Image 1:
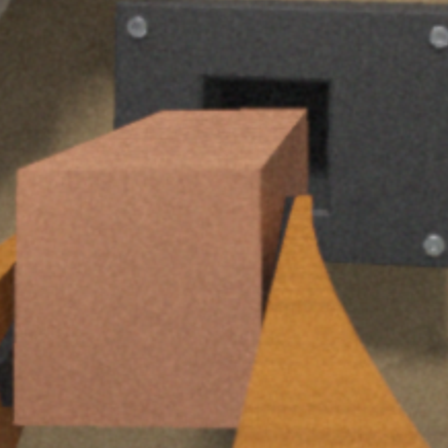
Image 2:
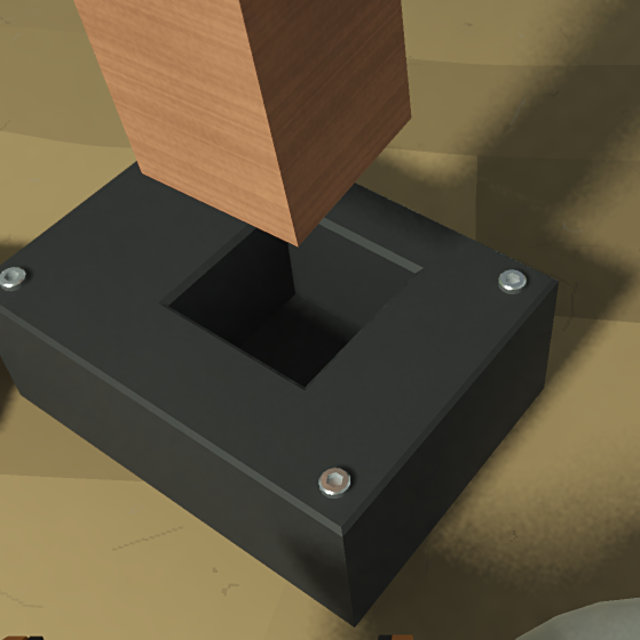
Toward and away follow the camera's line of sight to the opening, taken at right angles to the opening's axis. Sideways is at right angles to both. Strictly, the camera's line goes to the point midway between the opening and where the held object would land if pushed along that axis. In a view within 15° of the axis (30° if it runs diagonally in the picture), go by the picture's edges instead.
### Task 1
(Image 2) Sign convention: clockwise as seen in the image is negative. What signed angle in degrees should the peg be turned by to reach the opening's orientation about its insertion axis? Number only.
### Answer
-2.7

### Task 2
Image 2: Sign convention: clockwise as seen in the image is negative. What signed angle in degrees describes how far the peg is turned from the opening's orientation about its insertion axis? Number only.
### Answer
2.7

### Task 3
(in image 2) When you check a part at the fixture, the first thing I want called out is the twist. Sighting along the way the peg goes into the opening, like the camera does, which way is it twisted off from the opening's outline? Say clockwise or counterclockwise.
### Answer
counterclockwise

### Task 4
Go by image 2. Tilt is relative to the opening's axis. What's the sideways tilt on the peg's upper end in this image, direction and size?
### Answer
Left, 3.7°

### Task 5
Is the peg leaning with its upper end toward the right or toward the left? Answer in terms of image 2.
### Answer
Its upper end is leaning toward the left.

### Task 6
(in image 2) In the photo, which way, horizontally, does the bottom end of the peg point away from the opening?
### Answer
Right

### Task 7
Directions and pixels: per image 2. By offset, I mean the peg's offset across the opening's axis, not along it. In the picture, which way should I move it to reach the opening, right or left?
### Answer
left

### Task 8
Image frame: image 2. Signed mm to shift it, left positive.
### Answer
1.0 mm

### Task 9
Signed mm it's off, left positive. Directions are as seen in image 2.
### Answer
-1.0 mm

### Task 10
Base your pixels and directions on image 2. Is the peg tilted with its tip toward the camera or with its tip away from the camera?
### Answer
It's tilted 3.7° with its tip away from the camera.

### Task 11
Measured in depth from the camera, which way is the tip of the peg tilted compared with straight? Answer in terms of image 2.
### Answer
Away from the camera

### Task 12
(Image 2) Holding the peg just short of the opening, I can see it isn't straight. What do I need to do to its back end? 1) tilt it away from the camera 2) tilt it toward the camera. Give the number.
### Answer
1

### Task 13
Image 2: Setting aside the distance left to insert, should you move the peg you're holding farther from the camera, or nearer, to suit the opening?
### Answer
Farther
